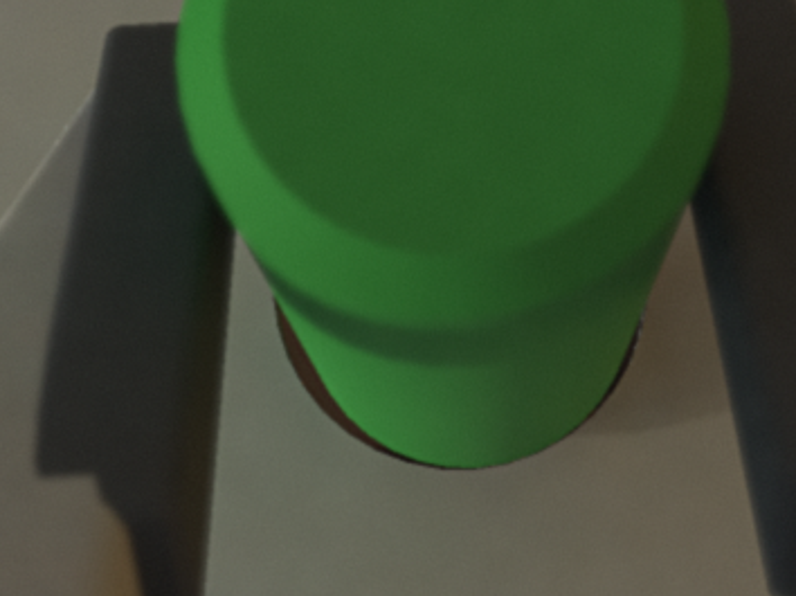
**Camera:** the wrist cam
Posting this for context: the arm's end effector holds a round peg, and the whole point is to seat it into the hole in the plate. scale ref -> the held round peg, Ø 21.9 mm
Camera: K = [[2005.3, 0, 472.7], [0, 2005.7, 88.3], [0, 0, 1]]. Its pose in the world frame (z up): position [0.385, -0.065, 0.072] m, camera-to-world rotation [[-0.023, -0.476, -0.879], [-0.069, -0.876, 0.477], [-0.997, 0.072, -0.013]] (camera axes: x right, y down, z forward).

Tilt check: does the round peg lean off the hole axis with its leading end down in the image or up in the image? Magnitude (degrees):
0°
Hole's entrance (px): (460, 280)
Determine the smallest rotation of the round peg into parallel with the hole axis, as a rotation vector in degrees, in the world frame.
[0, 0, 0]
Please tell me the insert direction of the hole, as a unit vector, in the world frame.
[-0.98, 0.21, 0.00]
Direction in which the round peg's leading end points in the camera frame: [0.01, 0.28, 0.96]
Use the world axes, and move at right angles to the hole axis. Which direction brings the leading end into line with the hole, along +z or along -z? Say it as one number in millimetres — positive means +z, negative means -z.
0.4
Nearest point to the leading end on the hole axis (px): (460, 279)
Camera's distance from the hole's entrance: 13.8 cm
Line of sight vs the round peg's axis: 10°
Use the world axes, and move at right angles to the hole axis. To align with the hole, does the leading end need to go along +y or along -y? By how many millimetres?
+y, 1.9 mm
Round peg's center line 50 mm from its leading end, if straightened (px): (456, 109)
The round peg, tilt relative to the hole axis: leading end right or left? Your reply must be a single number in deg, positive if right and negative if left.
0
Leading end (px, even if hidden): (468, 308)
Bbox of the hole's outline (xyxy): [273, 100, 647, 469]
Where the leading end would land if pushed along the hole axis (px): (468, 308)
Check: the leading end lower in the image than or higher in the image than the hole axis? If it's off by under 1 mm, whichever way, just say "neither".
Lower
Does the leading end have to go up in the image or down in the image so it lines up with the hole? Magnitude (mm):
Up, 2.0 mm
